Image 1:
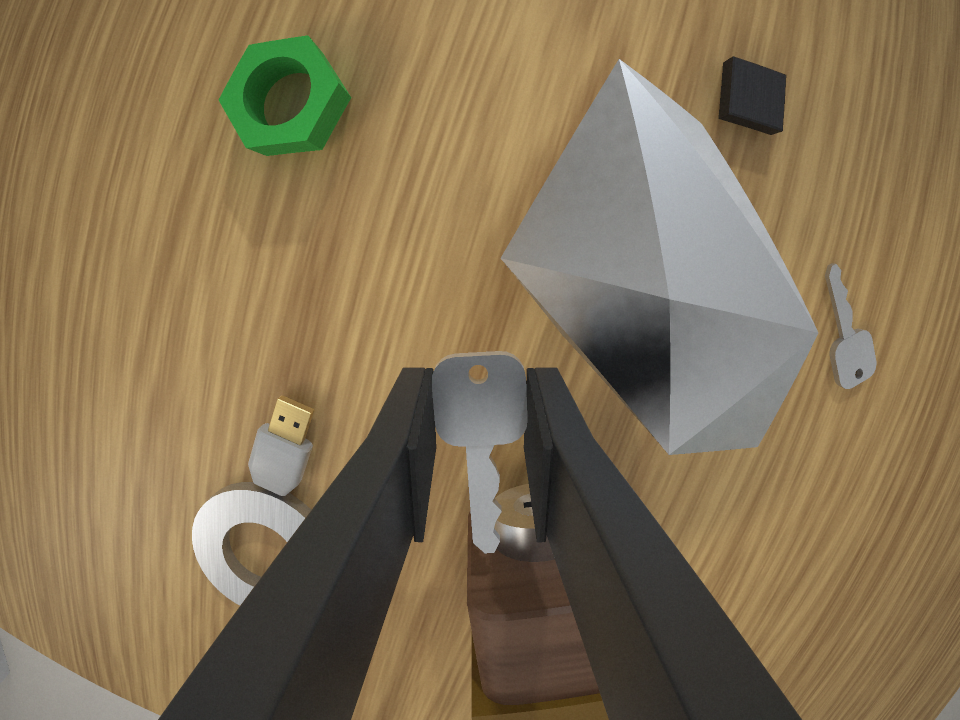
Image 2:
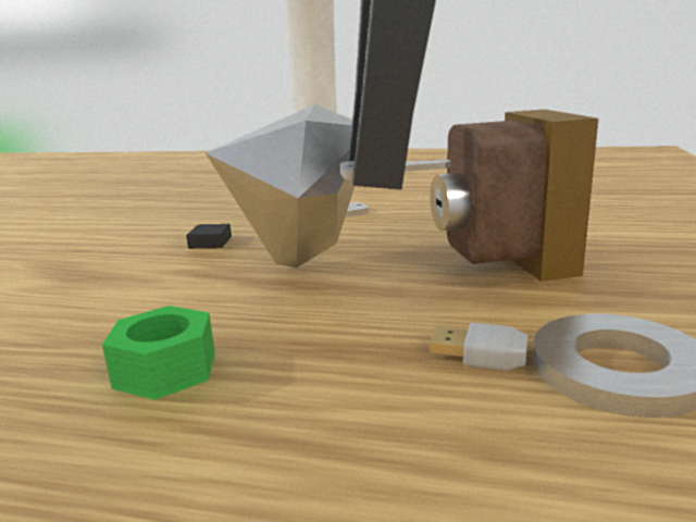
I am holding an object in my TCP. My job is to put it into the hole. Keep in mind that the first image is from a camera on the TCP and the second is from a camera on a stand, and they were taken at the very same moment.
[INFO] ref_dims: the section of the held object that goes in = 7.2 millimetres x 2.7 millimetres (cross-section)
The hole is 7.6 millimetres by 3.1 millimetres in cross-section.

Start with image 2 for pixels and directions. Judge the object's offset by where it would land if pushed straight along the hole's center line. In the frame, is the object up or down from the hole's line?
It's up from the line in the frame.
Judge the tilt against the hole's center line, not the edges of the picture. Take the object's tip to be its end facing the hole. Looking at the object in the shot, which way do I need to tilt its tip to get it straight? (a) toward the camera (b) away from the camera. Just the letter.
b
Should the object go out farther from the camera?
Yes
